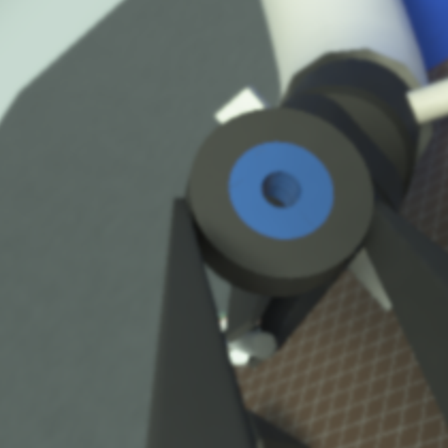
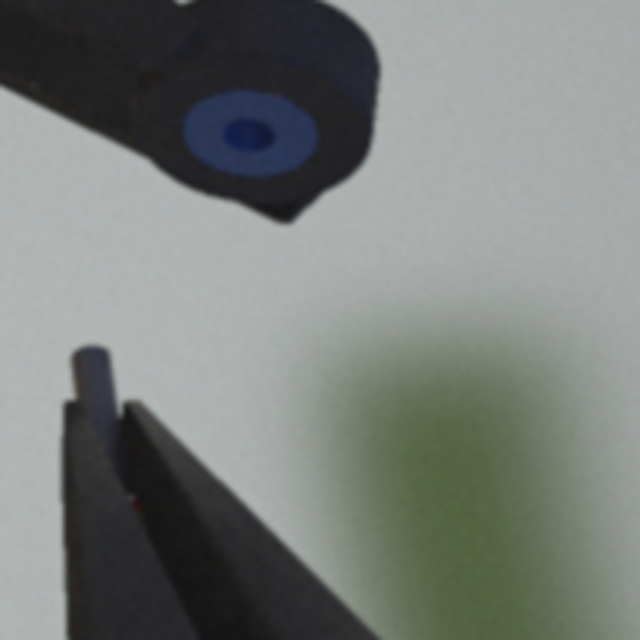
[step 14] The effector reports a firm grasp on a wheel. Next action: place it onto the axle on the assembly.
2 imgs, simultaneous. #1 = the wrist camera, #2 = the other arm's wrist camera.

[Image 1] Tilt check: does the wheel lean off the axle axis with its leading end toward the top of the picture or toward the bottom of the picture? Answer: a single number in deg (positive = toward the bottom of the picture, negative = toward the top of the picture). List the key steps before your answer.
Leading end at [269, 213]
10 mm back along its center line: [278, 194]
If it were straight, that would be at [282, 210]
The difference has a component of 16.2 px toward the top of the picture
At about 5.5 px/mm, that's 16.2 / 5.5 = 2.9 mm
Its back end leans asin(2.9 / 10) = 17° that way, so its leading end points toward the bottom of the picture
Answer: 17
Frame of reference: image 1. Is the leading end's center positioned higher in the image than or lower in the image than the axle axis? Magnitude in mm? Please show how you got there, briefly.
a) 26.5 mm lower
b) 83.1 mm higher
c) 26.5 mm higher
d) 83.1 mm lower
Leading end at [269, 213], axle at [264, 346]
Gap along the axis ≈ 28.5 mm
Pushed straight on, it lands at [238, 222]
Its miss has a component of 123.9 px toward the top of the picture
Scale that way ≈ 4.68 px/mm
Offset = 123.9 / 4.68 = 26.5 mm
Answer: c
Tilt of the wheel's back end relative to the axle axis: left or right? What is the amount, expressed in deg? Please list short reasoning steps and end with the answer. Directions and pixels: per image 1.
Leading end at [269, 213]
10 mm back along its center line: [278, 194]
If it were straight, that would be at [282, 210]
The difference has a component of 2.6 px left
At about 5.43 px/mm, that's 2.6 / 5.43 = 0.5 mm
Its back end leans asin(0.5 / 10) = 3° that way, so its leading end points right
Answer: Left, 3 degrees
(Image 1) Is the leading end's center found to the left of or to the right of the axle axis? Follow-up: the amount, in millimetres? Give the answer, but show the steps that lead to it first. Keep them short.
Leading end at [269, 213], axle at [264, 346]
Gap along the axis ≈ 28.5 mm
Pushed straight on, it lands at [238, 222]
Its miss has a component of 24.3 px left
Scale that way ≈ 4.58 px/mm
Offset = 24.3 / 4.58 = 5.3 mm
Answer: Left, 5.3 mm
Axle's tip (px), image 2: [90, 354]
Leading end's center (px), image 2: [248, 135]
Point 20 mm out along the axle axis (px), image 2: [75, 245]
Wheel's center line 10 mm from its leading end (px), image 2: [257, 81]
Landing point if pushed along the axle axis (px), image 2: [285, 288]
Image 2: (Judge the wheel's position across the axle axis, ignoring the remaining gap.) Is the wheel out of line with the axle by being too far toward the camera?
Yes
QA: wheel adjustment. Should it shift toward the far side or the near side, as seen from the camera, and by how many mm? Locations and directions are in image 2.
Far side, 6.4 mm
